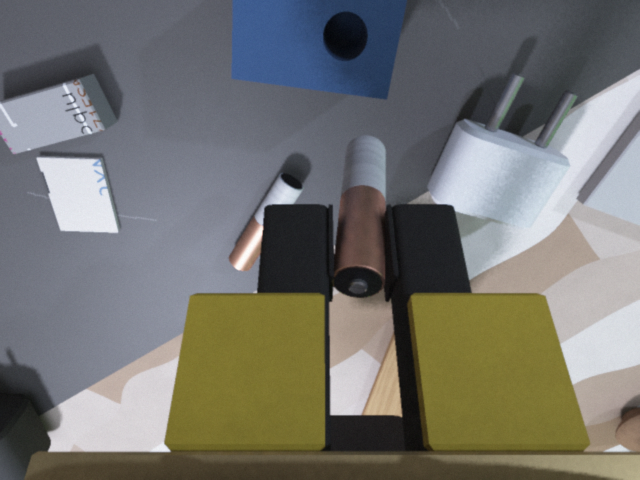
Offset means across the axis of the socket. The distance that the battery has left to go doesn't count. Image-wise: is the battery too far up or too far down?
Too far down
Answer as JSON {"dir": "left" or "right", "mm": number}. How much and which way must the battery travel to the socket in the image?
{"dir": "left", "mm": 5.9}
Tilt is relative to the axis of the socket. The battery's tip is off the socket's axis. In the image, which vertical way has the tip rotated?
Up
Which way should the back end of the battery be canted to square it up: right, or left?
It should be canted right.
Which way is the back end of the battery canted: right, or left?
It's canted left.
